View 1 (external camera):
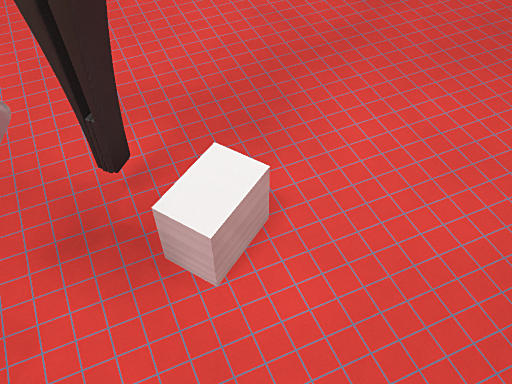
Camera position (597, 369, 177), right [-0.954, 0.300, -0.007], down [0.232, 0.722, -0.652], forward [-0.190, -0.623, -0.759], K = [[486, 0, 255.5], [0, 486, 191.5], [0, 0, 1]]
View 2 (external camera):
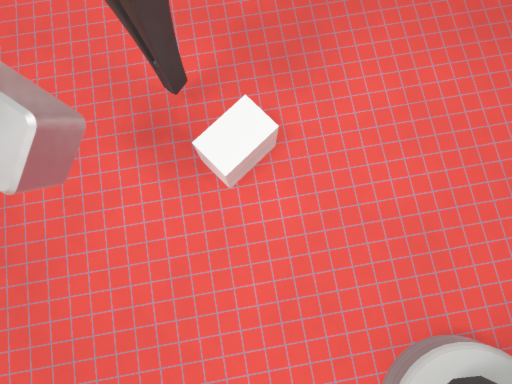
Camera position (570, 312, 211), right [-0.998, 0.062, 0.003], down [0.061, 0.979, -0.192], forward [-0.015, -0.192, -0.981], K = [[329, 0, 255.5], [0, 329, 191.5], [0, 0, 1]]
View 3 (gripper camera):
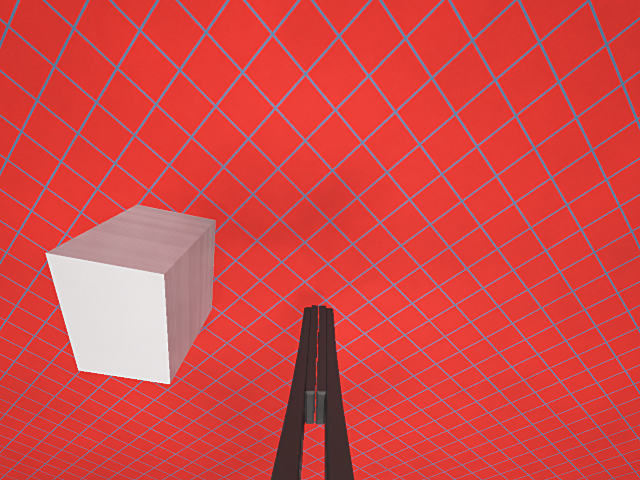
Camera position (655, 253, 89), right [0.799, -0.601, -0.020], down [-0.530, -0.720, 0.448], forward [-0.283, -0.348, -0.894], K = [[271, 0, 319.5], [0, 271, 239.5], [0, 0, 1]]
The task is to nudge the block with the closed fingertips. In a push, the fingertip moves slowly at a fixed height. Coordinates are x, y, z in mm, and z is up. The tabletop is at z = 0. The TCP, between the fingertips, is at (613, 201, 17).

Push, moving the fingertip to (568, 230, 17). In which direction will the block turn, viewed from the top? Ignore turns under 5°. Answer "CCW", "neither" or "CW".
CW

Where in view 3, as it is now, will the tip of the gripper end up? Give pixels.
(167, 326)

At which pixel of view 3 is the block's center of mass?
(152, 289)

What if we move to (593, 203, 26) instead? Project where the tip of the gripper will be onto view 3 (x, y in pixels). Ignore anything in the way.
(266, 361)

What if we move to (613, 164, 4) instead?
(370, 349)

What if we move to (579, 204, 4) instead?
(249, 328)

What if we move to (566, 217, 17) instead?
(193, 350)

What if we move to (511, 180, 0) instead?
(191, 406)

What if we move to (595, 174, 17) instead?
(323, 381)
